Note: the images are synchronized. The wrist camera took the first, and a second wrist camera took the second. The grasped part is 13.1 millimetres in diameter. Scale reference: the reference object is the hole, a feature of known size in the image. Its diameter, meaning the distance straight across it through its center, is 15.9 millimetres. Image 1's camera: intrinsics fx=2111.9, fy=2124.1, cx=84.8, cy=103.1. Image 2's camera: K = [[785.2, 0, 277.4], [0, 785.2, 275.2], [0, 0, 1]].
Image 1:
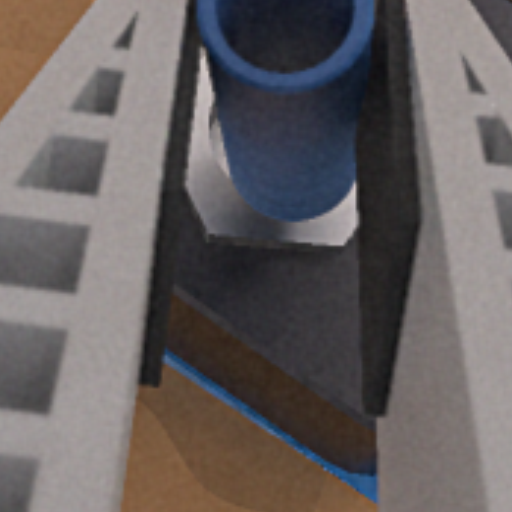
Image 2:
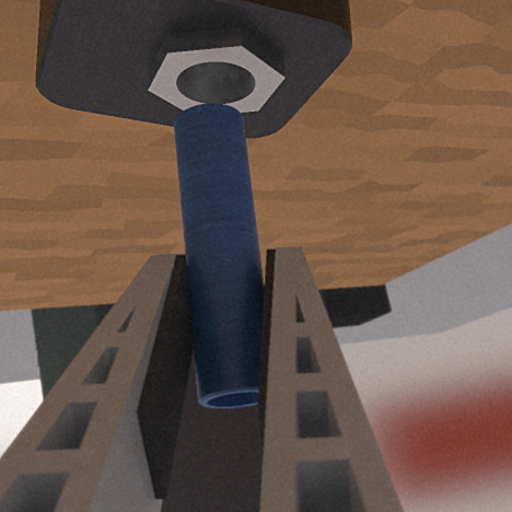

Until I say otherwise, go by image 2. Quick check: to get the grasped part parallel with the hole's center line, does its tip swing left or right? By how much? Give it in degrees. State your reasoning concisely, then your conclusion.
Tip at [208, 123]
50 mm back along its center line: [236, 382]
If it were straight, that would be at [212, 387]
The difference has a component of 23.9 px right
At about 6.0 px/mm, that's 23.9 / 6.0 = 4.0 mm
Its tail end leans asin(4.0 / 50) = 5° that way, so its tip points left
So: 5 degrees right
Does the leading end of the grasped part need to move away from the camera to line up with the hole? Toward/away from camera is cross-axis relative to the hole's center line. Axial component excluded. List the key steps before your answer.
Image 2: tip at [208, 123], hole at [216, 84]
Image 1: tip at [293, 155], hole at [283, 127]
Let g be the gap along the axis, d the offset away from image 2's camera, and s the offset to the right in image 2
s ≈ -1.5 mm
In image 2 it looks 7.1 mm out along the axis: 0.85 g + 0.52 d = 7.1
In image 1 it looks -2.4 mm out along the axis: 0.27 g + 0.96 d - 0.03 s = -2.4
Solving: g = 12.0 mm, d = -5.9 mm
So: Yes
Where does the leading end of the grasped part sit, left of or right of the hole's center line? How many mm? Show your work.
Tip at [208, 123], hole at [216, 84]
Gap along the axis ≈ 12.0 mm
Pushed straight in, it lands at [208, 67]
Its miss has a component of 7.8 px left
Scale that way ≈ 5.11 px/mm
Offset = 7.8 / 5.11 = 1.5 mm
So: 1.5 mm left
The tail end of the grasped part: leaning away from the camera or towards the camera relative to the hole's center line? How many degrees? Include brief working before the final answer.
Tip at [208, 123]
50 mm back along its center line: [236, 382]
If it were straight, that would be at [212, 387]
The difference has a component of 3.0 px towards the camera
At about 1.04 px/mm, that's 3.0 / 1.04 = 2.9 mm
Its tail end leans asin(2.9 / 50) = 3° that way, so its tip points away from the camera
So: 3 degrees towards
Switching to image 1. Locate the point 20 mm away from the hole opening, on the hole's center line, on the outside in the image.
[299, 73]
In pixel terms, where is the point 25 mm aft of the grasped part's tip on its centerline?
[290, 95]
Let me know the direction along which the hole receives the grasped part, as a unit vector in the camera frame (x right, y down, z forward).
[0.02, 0.27, 0.96]
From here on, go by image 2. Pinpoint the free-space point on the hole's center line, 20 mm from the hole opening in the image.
[217, 175]
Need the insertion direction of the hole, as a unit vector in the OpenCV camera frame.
[-0.04, -0.95, 0.30]
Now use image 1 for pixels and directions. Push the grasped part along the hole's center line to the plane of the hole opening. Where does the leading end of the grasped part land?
[284, 183]
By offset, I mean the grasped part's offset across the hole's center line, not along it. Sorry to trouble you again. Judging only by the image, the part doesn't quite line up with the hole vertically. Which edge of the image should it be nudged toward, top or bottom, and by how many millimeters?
Top, 6.1 mm
